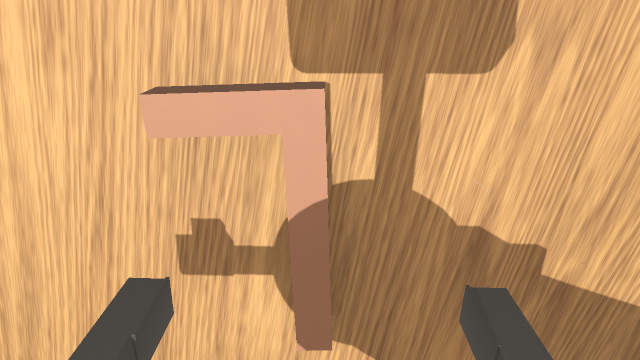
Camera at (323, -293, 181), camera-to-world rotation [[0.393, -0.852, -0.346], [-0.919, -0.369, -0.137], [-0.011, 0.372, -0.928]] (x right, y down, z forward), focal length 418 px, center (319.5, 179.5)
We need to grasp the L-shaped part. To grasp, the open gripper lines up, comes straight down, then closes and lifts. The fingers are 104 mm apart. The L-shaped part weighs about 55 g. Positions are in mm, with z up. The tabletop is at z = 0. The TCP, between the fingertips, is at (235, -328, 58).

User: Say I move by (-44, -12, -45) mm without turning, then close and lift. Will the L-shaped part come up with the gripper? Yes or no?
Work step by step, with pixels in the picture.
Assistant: Open fingertips: (201, 314) and (409, 319)
Their height above the table: 13 mm
Way in: clear.
The fingers overlap it by 6 mm from their tips.
Width at the pads: 17 mm
Once gripped, the pads press on it head-on.
Weight: about 55 g
Center of mass: (284, 194), 66 mm horizontally from the middle of where it's gripped
The pads can hold that.
Answer: Yes

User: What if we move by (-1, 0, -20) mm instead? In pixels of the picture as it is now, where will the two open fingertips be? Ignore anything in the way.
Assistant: (188, 266) and (445, 273)
